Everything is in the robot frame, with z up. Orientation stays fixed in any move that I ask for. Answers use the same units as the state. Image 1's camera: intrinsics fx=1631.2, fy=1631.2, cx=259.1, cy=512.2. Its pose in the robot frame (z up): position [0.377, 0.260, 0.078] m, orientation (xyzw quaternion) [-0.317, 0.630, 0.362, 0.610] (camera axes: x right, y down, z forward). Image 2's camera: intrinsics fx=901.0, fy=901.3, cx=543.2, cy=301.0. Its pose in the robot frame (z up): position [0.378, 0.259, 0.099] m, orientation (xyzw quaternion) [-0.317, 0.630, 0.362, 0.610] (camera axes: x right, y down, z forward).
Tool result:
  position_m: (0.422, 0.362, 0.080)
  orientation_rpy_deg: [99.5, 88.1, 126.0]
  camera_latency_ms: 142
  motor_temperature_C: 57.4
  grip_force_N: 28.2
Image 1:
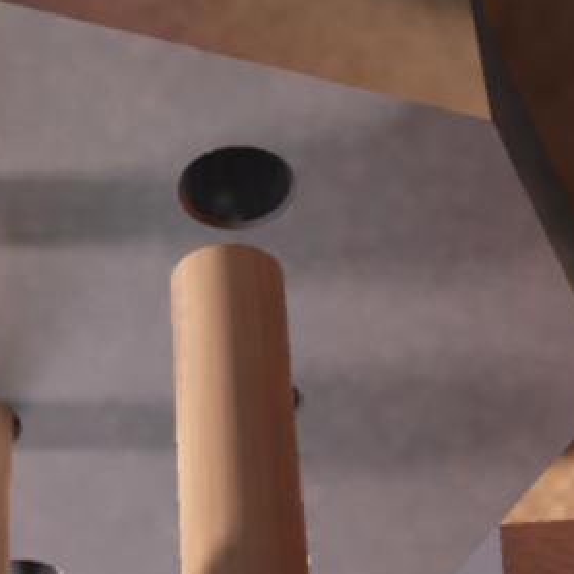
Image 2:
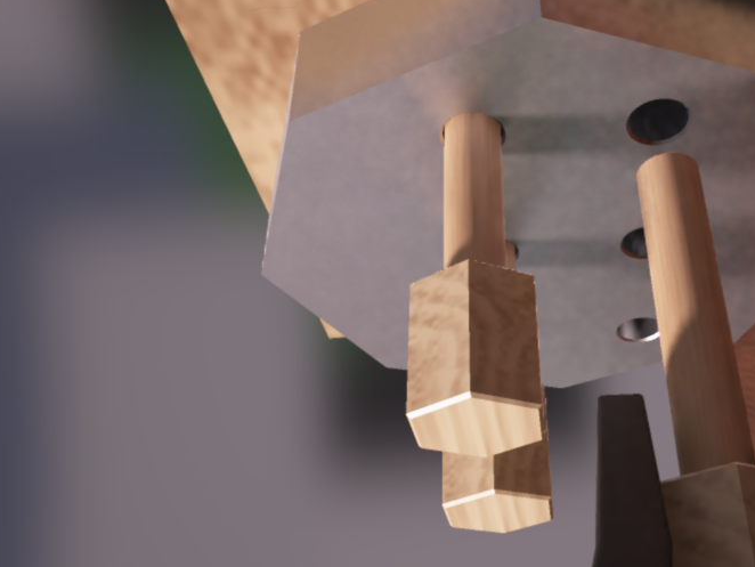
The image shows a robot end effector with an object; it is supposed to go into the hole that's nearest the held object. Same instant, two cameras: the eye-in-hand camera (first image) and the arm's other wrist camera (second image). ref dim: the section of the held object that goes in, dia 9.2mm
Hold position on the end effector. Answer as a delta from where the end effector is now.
(0.000, 0.000, 0.000)
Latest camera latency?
142 ms
